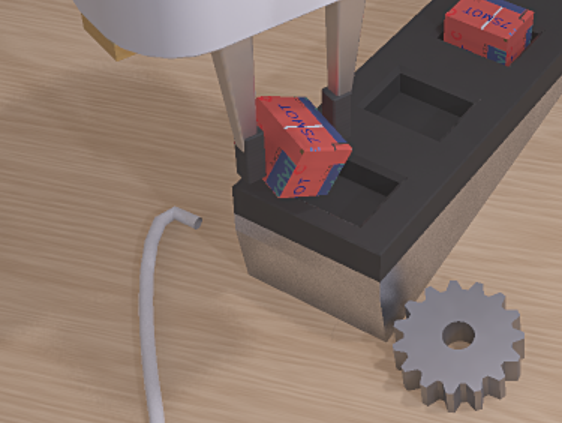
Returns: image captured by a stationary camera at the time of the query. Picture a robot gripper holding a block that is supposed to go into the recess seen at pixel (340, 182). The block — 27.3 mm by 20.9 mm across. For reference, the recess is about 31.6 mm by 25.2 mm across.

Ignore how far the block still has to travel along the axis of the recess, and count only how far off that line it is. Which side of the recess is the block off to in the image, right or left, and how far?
Left, 19.8 mm

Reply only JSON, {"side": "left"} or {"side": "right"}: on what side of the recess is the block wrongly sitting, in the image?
{"side": "left"}

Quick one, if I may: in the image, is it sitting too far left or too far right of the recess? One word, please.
left

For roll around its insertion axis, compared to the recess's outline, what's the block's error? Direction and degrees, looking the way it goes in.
Clockwise 20.4°

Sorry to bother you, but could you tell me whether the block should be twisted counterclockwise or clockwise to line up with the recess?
Counterclockwise

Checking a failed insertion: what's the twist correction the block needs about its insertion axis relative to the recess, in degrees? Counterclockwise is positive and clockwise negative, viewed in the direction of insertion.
20.4°

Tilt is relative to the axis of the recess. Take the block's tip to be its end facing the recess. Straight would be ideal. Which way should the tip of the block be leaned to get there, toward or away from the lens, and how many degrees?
Away from the lens, 9.5°

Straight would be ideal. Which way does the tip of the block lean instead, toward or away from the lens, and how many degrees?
Toward the lens, 9.5°

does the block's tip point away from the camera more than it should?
no

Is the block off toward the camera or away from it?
toward

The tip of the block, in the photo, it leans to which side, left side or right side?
left

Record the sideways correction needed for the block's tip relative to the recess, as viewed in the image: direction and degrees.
Right, 26.2°
